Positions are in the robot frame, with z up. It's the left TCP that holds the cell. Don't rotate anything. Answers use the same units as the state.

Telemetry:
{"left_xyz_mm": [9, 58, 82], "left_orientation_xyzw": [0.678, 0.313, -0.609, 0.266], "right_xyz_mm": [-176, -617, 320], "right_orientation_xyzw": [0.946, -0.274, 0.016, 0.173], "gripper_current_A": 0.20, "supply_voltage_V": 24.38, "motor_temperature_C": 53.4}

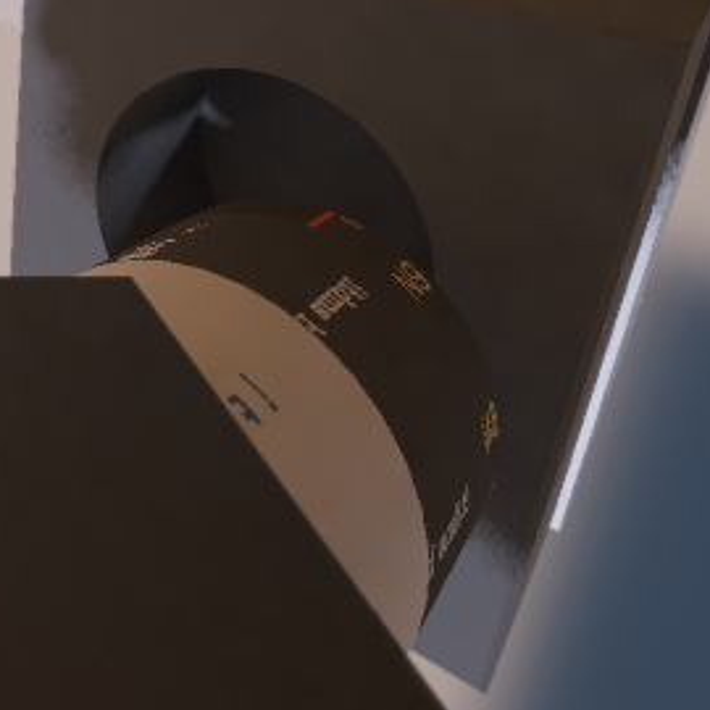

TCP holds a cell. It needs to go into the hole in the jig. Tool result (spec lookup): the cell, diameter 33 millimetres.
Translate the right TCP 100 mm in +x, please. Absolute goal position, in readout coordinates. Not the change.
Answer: [-76, -617, 320]
